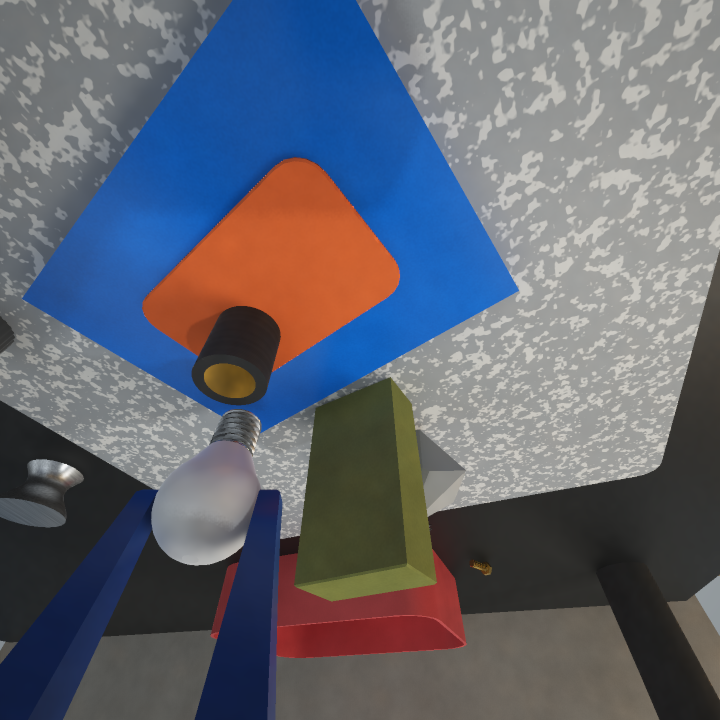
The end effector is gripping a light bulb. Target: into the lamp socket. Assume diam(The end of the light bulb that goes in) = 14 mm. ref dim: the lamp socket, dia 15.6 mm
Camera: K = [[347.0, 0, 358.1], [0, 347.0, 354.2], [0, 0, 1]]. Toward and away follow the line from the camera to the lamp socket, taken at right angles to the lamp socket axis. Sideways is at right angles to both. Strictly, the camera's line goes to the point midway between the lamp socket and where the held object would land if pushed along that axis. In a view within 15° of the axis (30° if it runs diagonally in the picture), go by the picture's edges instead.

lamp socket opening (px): (230, 381)
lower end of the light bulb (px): (241, 422)
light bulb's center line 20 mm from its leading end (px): (222, 472)
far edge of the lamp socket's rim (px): (225, 396)
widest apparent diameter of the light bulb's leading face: 41 px
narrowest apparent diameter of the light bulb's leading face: 27 px
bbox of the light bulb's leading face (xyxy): [221, 408, 261, 436]
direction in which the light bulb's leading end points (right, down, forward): [0.00, -0.57, 0.82]
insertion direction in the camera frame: [0.00, -0.67, 0.74]
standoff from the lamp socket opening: 2.3 mm
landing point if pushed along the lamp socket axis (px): (243, 417)
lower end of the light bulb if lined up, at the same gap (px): (227, 387)

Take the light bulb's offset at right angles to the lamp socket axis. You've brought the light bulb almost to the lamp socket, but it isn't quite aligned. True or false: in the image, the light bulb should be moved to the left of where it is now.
True

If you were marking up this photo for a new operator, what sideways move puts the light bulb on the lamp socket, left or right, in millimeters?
Left, 7.6 mm

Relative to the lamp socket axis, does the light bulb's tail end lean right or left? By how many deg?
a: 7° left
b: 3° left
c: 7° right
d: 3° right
b

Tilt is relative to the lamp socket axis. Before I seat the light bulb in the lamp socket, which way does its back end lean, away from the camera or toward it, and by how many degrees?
Toward the camera, by 7 degrees.

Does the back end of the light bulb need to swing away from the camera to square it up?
Yes

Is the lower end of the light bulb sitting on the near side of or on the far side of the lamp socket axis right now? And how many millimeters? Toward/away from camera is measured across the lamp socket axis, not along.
far side, 16.0 mm

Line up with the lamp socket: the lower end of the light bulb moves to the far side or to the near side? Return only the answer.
near side
